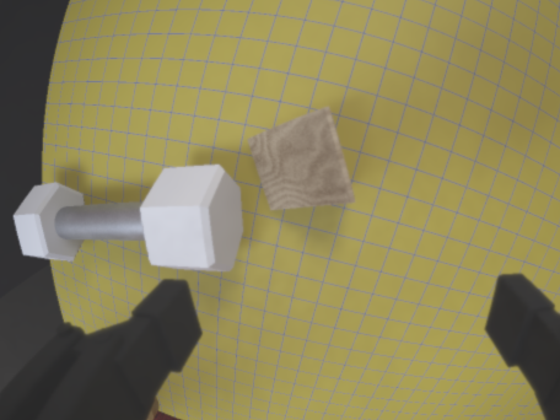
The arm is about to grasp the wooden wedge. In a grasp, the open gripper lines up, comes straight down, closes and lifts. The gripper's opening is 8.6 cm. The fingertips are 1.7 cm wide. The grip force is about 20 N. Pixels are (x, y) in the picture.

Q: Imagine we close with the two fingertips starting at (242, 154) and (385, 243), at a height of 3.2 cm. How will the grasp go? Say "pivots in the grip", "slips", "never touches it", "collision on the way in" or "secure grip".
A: slips
